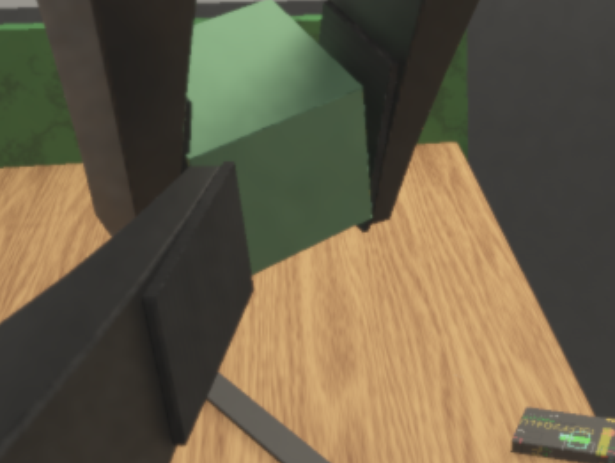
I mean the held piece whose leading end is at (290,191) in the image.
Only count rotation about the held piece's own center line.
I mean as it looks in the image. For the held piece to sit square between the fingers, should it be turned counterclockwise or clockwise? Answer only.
clockwise
